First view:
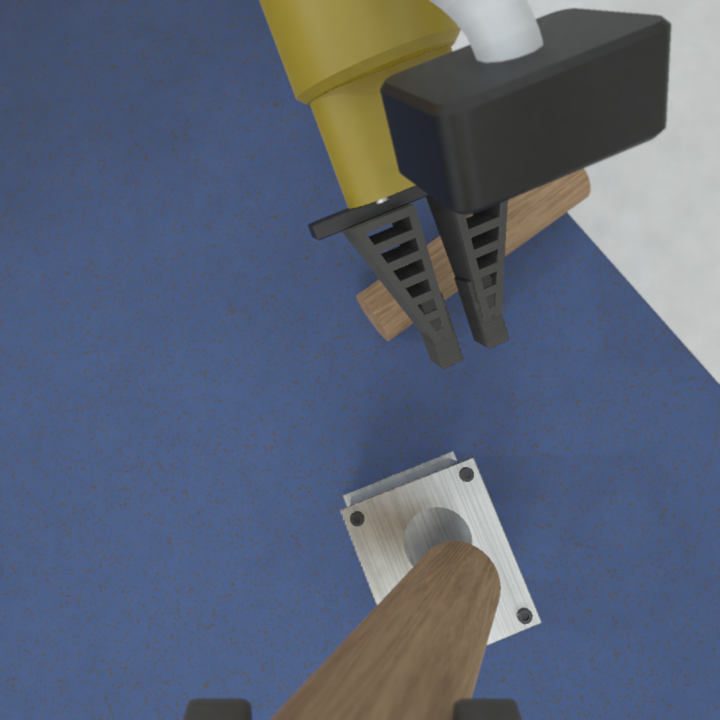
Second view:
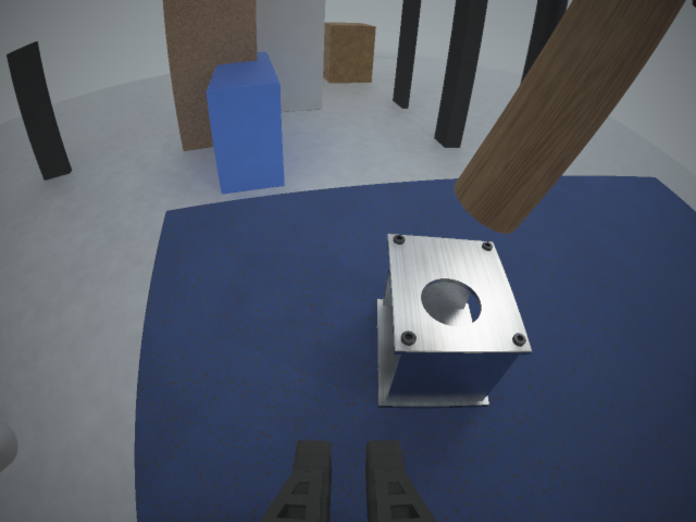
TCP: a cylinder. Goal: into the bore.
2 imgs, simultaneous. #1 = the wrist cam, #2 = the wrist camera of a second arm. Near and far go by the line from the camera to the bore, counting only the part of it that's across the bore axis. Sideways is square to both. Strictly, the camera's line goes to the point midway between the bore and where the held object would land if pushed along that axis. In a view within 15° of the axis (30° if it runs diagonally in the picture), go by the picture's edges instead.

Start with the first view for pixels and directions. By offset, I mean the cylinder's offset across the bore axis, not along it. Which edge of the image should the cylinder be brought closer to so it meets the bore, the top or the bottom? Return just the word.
top

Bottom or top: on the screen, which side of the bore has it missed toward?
bottom

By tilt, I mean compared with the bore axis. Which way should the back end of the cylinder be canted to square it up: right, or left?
It should be canted right.

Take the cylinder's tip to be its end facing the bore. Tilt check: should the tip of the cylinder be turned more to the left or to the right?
left

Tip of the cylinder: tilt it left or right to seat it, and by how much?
Left by 18°
